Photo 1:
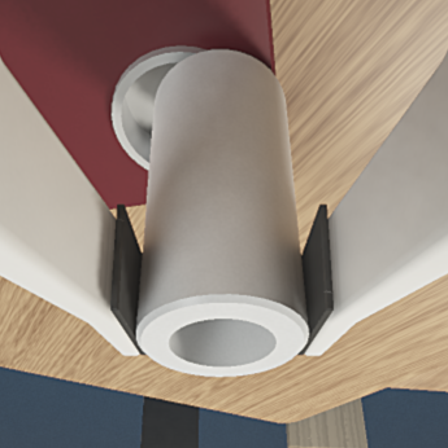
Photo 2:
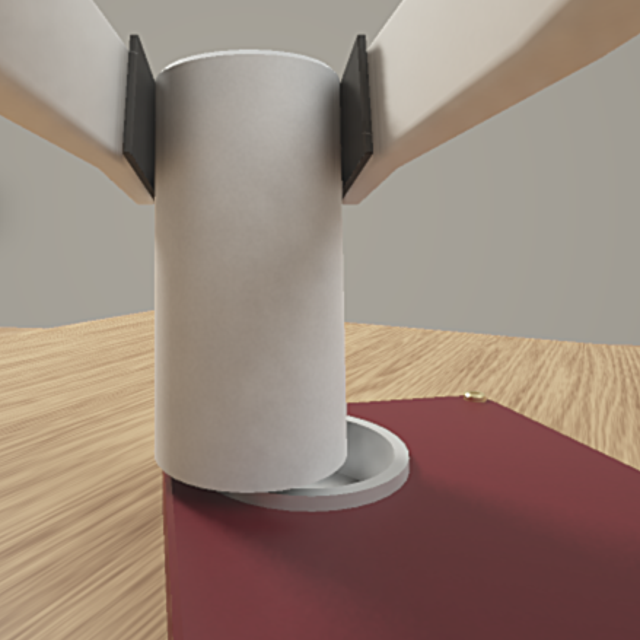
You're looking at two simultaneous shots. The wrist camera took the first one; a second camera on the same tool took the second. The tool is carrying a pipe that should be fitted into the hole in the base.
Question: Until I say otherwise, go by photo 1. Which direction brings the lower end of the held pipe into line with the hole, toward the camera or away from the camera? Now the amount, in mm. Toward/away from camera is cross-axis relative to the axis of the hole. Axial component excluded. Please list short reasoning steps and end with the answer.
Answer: Photo 1: leading end at (220,116), hole at (186,125)
Photo 2: leading end at (250,446), hole at (299,444)
Let g be the gap along the axis, d the offset away from photo 1's camera, and s the offset to the right in photo 1
s ≈ 10.1 mm
In photo 1 it looks -3.2 mm out along the axis: 0.62 g + 0.78 d - 0.04 s = -3.2
In photo 2 it looks -0.6 mm out along the axis: 0.93 g + 0.36 d - 0.02 s = -0.6
Solving: g = 1.4 mm, d = -4.7 mm
Final answer: Away, 4.7 mm
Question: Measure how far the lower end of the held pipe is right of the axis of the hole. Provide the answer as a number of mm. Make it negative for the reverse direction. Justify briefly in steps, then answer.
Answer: Leading end at (220,116), hole at (186,125)
Gap along the axis ≈ 1.3 mm
Pushed straight in, it lands at (220,113)
Its miss has a component of 33.8 px right
Scale that way ≈ 3.35 px/mm
Offset = 33.8 / 3.35 = 10.1 mm
Final answer: 10.1
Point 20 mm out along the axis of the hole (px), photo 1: (184,174)
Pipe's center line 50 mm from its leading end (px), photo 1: (221,253)
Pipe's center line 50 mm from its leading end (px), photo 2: (248,200)
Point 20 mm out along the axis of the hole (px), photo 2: (298,348)
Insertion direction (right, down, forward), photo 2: [0.01, 1.00, -0.06]
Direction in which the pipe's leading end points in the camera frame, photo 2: [0.01, 1.00, -0.06]
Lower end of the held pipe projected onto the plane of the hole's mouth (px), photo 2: (250,453)
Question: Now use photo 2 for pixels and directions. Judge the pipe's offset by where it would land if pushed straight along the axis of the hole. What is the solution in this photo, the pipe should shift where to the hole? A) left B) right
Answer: B
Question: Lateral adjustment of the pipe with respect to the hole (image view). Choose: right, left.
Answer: Right
